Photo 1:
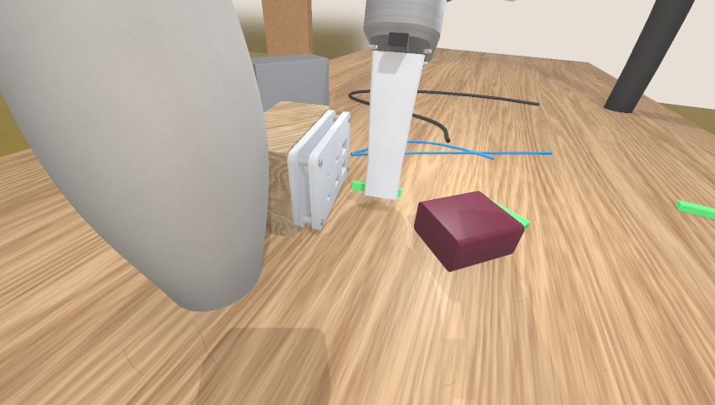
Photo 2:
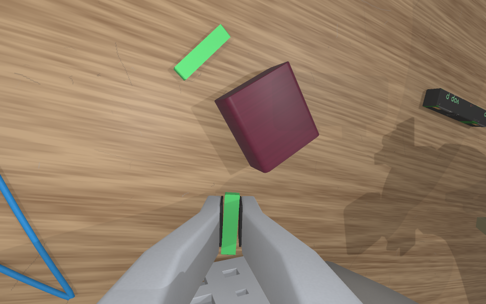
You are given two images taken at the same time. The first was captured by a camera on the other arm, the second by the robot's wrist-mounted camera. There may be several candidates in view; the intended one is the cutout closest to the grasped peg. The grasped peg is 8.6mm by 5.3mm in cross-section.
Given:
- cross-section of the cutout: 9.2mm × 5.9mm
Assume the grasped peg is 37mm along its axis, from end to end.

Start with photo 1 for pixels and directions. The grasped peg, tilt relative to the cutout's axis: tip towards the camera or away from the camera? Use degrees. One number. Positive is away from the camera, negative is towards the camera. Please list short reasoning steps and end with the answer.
If it were straight, the grasped peg would be seen about 81° from end-on
It's seen about 78° from end-on
Its back end leans 81 - 78 = 3° towards the camera, so its tip points away from the camera
=> 3
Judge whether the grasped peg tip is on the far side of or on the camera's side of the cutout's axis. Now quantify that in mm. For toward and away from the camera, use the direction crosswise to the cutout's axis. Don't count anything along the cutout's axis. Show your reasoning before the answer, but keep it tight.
Photo 1: tip at [352, 184], cutout at [337, 180]
Photo 2: tip at [228, 252], cutout at [231, 272]
Let g be the gap along the axis, d the offset away from photo 1's camera, and s the offset downward in photo 1
s ≈ 1.4 mm
In photo 1 it looks 11.9 mm out along the axis: 0.98 g + 0.21 d = 11.9
In photo 2 it looks -2.0 mm across the axis (right is positive): -0.98 d + 0.2 s = -2.0
Solving: g = 11.6 mm, d = 2.3 mm
=> far side, 2.3 mm
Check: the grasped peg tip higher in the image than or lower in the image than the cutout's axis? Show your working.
Tip at [352, 184], cutout at [337, 180]
Gap along the axis ≈ 11.7 mm
Pushed straight in, it lands at [337, 182]
Its miss has a component of 1.9 px down in the image
Scale that way ≈ 1.32 px/mm
Offset = 1.9 / 1.32 = 1.4 mm
=> lower
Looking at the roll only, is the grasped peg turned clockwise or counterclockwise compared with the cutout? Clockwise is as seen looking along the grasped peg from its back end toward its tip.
clockwise
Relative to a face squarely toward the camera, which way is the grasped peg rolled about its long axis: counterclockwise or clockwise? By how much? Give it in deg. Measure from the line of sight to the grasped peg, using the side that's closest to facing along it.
Can't tell exactly from this view: somewhere between 21° clockwise and 20° counterclockwise. A closer look or another angle would help.
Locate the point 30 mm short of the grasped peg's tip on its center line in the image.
[391, 190]
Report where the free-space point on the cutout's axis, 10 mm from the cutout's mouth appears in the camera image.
[350, 182]
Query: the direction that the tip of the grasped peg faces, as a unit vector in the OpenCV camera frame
[-0.97, -0.16, 0.18]
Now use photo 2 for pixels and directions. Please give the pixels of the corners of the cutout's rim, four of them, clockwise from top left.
[222, 271], [236, 268], [239, 273], [225, 277]
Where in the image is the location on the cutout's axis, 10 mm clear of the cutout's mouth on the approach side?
[231, 257]
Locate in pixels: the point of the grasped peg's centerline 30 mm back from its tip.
[231, 205]
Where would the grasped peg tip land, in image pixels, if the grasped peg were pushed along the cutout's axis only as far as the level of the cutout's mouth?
[227, 270]
